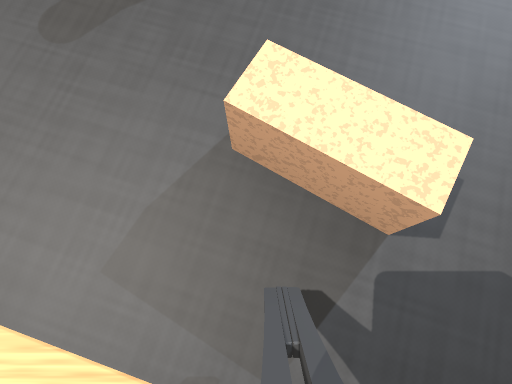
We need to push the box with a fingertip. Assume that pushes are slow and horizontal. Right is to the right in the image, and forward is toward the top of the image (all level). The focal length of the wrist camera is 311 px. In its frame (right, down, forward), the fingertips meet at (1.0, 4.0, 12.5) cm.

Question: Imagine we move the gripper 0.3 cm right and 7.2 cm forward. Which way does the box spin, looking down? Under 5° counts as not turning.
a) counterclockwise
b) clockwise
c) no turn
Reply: b

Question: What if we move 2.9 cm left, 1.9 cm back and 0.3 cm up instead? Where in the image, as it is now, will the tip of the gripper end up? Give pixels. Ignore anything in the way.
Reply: (205, 345)

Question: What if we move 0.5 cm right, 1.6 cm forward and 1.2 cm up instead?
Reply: (295, 248)
